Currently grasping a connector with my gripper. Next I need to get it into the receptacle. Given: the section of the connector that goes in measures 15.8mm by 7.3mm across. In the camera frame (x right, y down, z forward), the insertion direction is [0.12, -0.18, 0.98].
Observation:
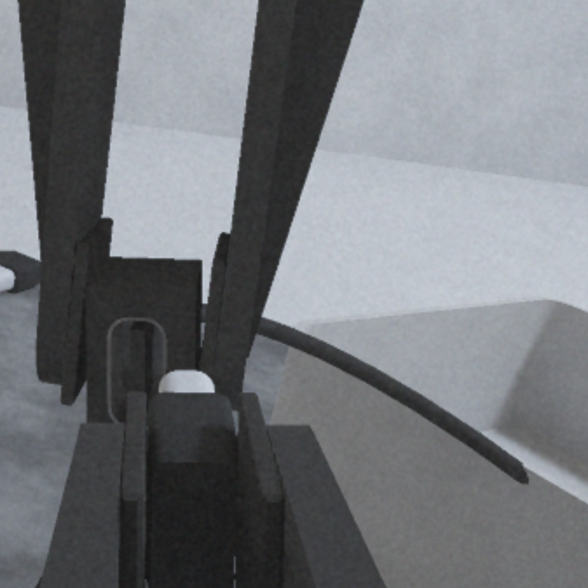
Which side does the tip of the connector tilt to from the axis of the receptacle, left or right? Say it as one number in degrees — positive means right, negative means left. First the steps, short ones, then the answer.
Tip at (185, 427)
20 mm back along its center line: (190, 498)
If it were straight, that would be at (171, 503)
The difference has a component of 17.1 px right
At about 8.96 px/mm, that's 17.1 / 8.96 = 1.9 mm
Its back end leans asin(1.9 / 20) = 5° that way, so its tip points left
Final answer: -5
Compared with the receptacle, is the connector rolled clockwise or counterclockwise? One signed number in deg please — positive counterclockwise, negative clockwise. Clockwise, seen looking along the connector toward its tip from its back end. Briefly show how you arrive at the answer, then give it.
Across its tip, its midline runs from (157, 426) to (212, 428)
Matched to the receptacle, that would run from (157, 427) to (212, 427)
So it's rolled about 1° clockwise
Final answer: -1
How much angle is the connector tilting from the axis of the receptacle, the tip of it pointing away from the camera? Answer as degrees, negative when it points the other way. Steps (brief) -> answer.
Tip at (185, 427)
20 mm back along its center line: (190, 498)
If it were straight, that would be at (171, 503)
The difference has a component of 9.7 px toward the camera
At about 8.16 px/mm, that's 9.7 / 8.16 = 1.2 mm
Its back end leans asin(1.2 / 20) = 3° that way, so its tip points away from the camera
Final answer: 3
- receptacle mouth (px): (136, 373)
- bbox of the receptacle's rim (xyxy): [110, 320, 162, 426]
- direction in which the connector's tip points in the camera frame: [0.02, -0.14, 0.99]
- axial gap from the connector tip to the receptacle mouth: 11.5 mm
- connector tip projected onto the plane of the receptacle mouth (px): (191, 393)
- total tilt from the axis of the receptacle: 6°
